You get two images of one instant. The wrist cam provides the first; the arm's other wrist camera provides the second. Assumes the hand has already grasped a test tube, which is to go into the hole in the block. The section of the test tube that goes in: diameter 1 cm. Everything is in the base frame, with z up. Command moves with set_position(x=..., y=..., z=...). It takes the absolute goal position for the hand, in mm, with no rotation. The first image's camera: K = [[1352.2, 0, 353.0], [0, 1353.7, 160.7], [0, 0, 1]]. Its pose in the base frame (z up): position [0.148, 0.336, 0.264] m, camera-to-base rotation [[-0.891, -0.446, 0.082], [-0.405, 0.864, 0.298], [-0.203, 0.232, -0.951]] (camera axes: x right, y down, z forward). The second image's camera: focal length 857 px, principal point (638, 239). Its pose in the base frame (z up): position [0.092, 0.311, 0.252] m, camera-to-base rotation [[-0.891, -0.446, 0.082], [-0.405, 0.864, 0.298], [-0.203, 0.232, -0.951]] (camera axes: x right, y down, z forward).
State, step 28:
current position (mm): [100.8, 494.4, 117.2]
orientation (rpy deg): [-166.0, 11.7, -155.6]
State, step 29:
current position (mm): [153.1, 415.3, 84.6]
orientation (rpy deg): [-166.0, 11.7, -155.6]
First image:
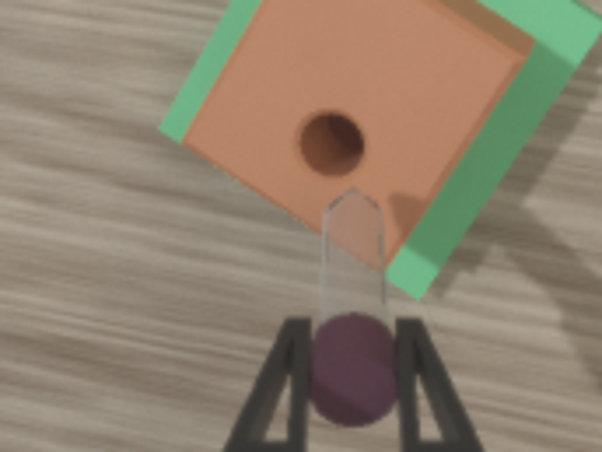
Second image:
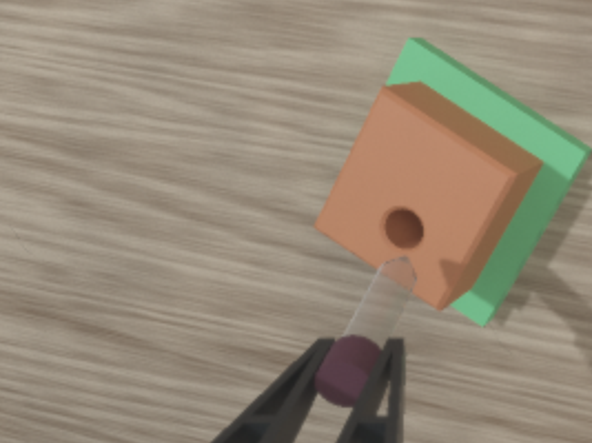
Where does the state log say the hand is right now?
[153.1, 415.3, 84.6]
